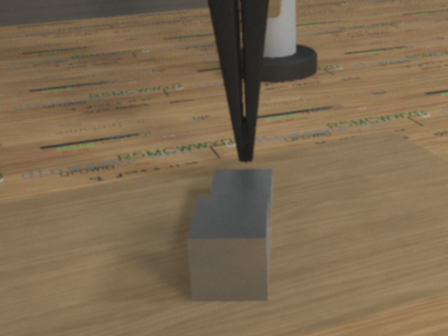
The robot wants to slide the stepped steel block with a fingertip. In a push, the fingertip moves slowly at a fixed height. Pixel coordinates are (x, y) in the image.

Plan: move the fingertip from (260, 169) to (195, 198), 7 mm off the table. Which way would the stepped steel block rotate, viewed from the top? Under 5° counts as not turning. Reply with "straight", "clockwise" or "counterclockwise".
counterclockwise

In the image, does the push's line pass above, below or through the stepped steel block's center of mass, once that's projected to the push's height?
Above it

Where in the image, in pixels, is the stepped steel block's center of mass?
(235, 228)
